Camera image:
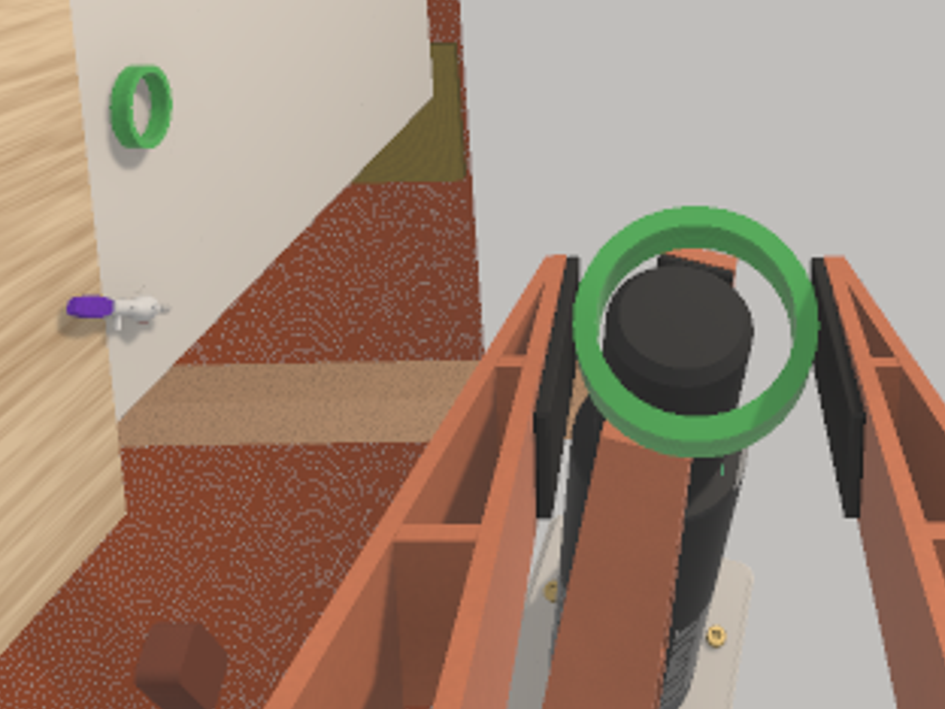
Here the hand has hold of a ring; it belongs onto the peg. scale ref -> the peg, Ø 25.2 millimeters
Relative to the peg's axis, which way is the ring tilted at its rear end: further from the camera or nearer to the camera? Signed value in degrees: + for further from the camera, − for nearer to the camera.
-16
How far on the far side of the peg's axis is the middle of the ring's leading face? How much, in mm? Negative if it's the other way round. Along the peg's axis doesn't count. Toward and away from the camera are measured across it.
-16.8
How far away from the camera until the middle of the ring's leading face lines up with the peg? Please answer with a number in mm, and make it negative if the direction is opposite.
16.8
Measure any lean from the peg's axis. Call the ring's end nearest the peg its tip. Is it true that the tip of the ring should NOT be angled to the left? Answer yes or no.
no
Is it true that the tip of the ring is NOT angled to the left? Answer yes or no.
yes
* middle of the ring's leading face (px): (695, 336)
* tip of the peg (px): (681, 315)
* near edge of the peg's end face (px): (671, 367)
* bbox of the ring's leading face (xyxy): [577, 230, 812, 457]
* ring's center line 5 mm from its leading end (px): (695, 322)
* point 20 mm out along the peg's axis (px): (695, 232)
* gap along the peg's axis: 16.4 mm
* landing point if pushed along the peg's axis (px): (682, 404)
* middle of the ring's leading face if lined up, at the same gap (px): (693, 248)
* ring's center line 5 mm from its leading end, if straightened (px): (699, 314)
